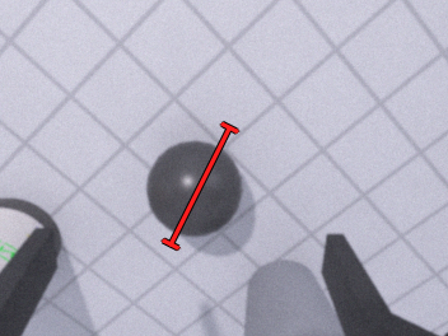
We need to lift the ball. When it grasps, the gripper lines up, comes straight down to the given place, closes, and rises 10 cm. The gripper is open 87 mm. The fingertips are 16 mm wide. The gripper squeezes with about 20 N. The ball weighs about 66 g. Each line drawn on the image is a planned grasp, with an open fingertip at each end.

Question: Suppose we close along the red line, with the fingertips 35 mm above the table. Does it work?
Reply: Yes.
